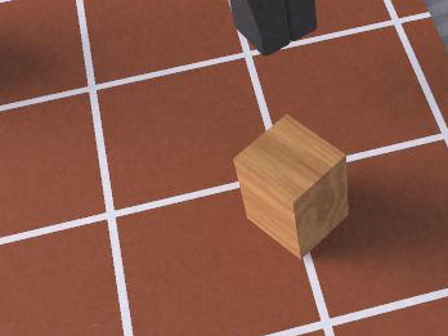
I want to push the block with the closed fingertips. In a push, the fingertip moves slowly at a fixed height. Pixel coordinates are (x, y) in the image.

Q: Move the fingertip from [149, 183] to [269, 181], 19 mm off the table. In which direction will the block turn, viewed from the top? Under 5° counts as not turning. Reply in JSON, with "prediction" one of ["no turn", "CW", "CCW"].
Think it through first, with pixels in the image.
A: In the image, it goes mostly right.
The center of mass is at [293, 188]. Projected to the push's height, it's at [292, 180].
The push's line passes through the center of mass.
Pushing right, through the center of mass, slides it with almost no turn.
Answer: {"prediction": "no turn"}
